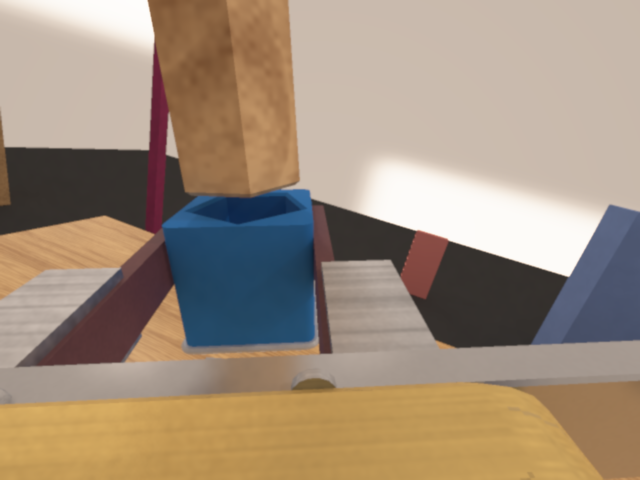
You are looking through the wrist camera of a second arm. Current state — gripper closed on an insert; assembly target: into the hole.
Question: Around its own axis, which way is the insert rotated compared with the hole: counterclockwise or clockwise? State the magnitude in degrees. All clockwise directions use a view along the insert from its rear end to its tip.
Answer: Counterclockwise, 16 degrees
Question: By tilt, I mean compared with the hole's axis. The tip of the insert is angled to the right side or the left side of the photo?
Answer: It is angled to the right side.
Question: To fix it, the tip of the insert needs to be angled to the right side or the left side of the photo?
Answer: It needs to be angled to the left side.
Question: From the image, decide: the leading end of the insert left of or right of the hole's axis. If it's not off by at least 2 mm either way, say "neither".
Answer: neither
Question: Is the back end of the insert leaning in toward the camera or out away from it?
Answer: away
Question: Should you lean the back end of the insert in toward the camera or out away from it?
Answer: toward
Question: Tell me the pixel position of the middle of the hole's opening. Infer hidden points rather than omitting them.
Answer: (249, 204)
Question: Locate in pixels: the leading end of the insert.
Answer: (244, 187)
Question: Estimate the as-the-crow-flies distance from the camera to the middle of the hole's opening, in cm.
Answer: 9.6 cm
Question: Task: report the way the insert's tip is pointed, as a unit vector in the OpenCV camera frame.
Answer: [0.04, 0.93, 0.36]
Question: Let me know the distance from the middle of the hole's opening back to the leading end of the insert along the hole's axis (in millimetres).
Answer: 5.3 mm
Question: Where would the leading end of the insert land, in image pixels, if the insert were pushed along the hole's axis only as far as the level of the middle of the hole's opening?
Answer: (246, 204)
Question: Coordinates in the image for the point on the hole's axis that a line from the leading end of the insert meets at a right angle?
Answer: (247, 187)
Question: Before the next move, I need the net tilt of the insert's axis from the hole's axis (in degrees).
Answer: 2 degrees
